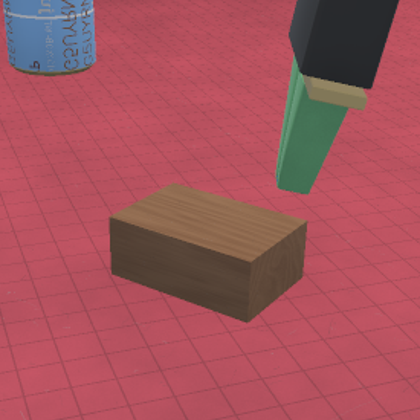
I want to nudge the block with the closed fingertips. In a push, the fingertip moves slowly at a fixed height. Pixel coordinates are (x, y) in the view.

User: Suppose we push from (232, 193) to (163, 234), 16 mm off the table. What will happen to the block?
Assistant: It slides, and turns counterclockwise by about 40° (seen from above).
